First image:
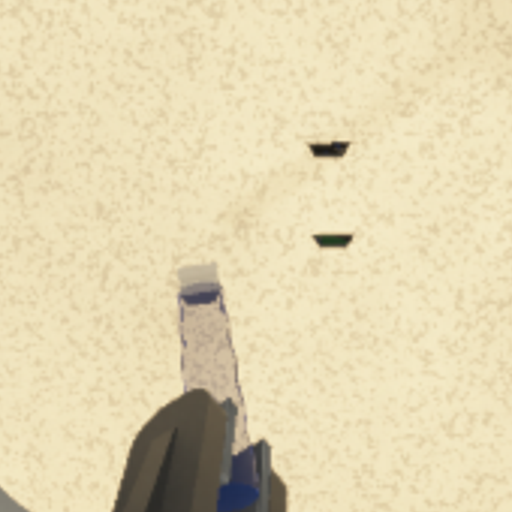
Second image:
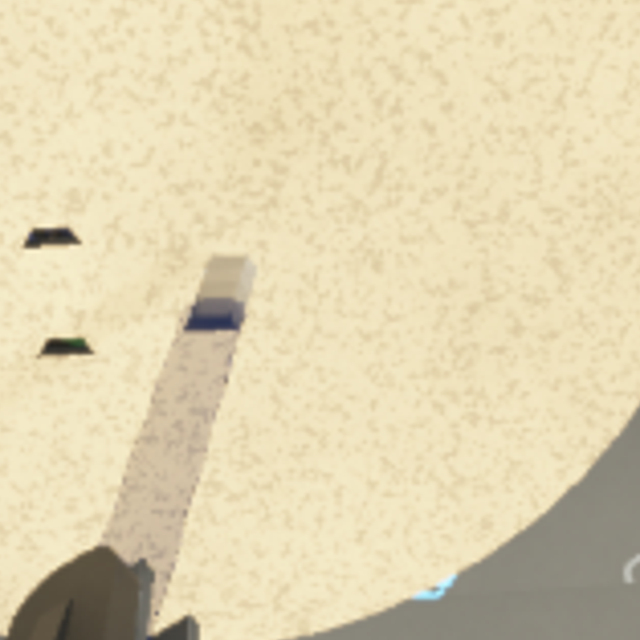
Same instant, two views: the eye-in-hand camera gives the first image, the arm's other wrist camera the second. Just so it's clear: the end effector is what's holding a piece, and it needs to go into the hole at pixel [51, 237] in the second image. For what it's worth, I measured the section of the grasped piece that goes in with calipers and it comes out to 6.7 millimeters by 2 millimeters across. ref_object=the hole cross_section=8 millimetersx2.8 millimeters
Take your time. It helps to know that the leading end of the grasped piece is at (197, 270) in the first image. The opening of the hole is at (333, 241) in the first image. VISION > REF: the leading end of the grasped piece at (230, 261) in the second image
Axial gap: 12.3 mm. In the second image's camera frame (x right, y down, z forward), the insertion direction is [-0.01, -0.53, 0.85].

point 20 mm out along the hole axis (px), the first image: (327, 273)
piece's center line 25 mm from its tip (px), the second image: (197, 365)

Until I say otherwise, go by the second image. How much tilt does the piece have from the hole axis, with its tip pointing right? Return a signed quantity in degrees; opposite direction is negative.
11

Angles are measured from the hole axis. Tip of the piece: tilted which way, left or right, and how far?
11° to the right

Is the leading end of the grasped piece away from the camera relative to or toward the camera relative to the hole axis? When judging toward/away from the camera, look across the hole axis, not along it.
toward

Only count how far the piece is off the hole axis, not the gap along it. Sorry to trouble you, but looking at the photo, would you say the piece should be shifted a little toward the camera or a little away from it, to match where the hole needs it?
away
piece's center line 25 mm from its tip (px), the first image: (203, 318)

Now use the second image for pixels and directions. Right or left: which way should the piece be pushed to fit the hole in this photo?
It should be pushed to the left.

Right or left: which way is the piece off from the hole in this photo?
It's off to the right.
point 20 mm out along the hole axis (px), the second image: (42, 313)
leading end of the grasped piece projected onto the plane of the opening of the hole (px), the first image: (208, 250)
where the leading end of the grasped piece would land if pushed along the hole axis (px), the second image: (226, 217)
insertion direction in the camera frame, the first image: [0.11, -0.29, 0.95]
